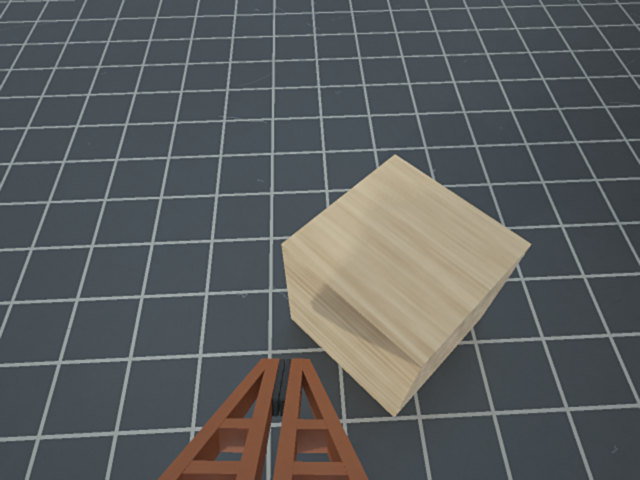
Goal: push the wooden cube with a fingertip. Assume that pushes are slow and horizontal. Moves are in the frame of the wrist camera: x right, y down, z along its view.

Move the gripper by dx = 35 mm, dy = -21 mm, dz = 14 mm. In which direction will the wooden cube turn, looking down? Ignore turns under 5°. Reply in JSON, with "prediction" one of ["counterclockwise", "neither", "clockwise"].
{"prediction": "counterclockwise"}
